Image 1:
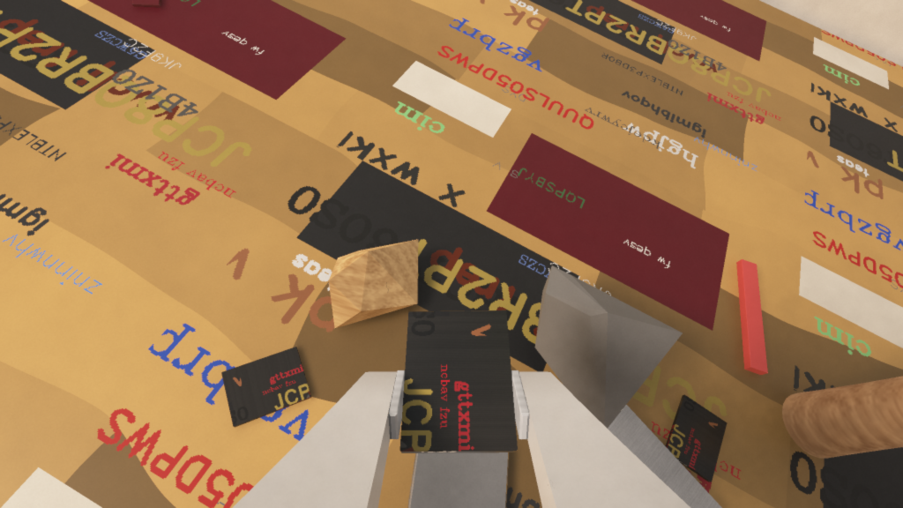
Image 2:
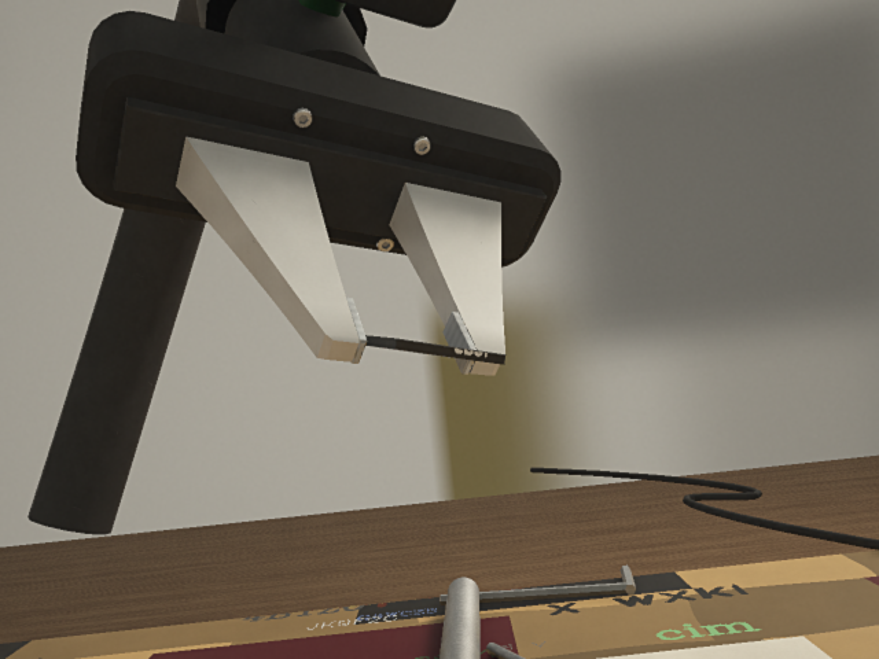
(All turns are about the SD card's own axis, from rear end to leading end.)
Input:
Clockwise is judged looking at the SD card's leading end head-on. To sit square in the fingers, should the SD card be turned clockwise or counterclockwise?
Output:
Counterclockwise

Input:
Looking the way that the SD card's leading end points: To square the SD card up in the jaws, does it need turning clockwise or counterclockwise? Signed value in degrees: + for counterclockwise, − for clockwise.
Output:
-1.8

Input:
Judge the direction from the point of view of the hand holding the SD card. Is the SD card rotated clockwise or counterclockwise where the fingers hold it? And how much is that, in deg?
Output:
Counterclockwise, 1.8°
